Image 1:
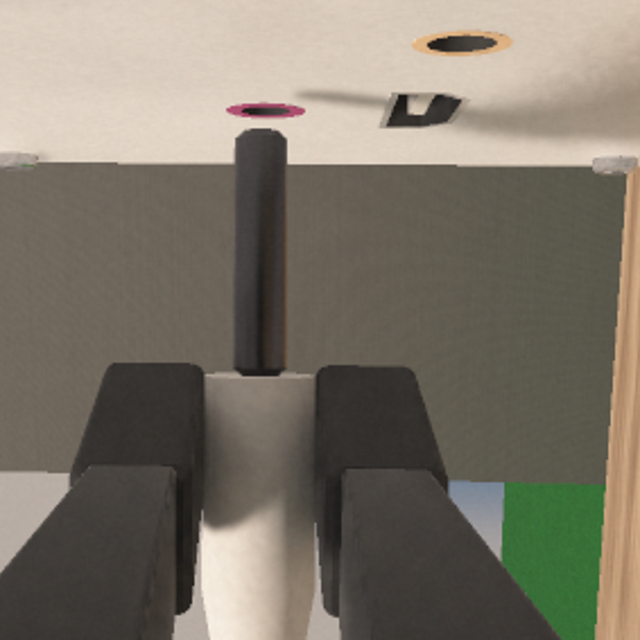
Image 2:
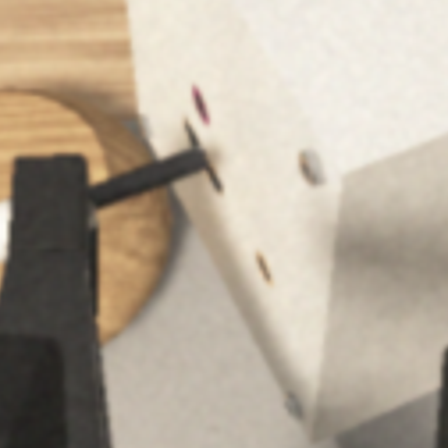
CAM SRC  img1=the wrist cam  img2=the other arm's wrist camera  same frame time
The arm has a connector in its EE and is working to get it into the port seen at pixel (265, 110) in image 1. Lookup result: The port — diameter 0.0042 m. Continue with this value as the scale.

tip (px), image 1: [261, 131]
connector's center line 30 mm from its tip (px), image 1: [258, 550]
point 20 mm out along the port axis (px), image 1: [262, 351]
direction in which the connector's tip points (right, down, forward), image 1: [0.01, -0.98, 0.18]
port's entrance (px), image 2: [200, 105]
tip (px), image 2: [204, 156]
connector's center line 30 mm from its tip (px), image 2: [10, 229]
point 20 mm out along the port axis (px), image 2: [75, 149]
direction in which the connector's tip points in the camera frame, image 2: [0.90, -0.33, 0.27]
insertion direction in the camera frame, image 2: [0.91, -0.32, 0.28]
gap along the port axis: 3 mm
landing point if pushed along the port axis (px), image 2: [224, 148]
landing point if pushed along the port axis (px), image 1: [261, 88]

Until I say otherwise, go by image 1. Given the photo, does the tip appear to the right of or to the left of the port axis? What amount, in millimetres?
0 mm

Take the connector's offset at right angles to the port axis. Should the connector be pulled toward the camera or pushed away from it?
pushed

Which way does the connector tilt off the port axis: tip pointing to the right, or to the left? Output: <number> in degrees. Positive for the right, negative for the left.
0

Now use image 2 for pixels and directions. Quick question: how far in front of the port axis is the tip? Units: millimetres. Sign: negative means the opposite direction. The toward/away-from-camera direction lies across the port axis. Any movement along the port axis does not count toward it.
5
